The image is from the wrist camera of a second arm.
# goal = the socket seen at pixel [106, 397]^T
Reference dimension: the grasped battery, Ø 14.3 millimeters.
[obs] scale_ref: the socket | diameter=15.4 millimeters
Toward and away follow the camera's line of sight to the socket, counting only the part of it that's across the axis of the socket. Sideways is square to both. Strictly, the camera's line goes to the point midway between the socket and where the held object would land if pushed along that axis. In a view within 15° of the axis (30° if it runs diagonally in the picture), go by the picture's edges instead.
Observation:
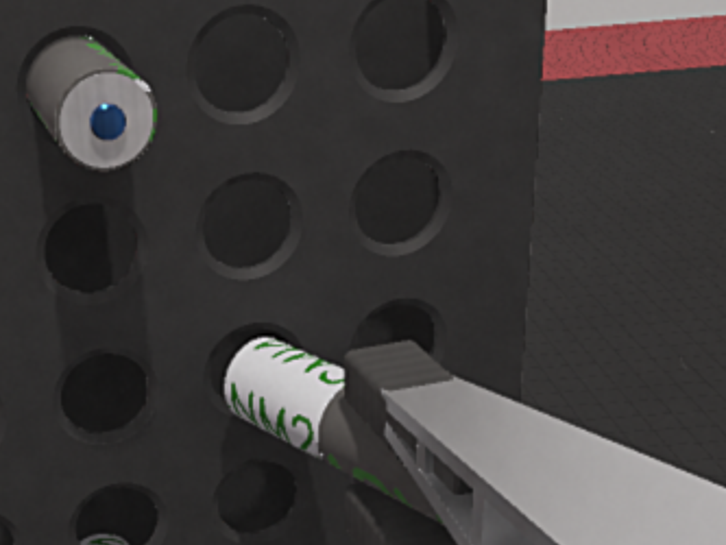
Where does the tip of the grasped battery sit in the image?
(256, 377)

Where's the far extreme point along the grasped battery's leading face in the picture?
(270, 406)

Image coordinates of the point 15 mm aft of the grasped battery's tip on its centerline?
(317, 407)

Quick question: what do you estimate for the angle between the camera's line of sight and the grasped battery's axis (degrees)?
45°

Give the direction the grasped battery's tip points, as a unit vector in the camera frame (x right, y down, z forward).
[-0.54, -0.29, 0.79]

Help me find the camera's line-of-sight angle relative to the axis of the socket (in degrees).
29°

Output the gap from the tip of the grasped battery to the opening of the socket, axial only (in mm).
3.8 mm

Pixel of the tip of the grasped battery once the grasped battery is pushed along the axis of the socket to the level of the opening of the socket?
(249, 368)
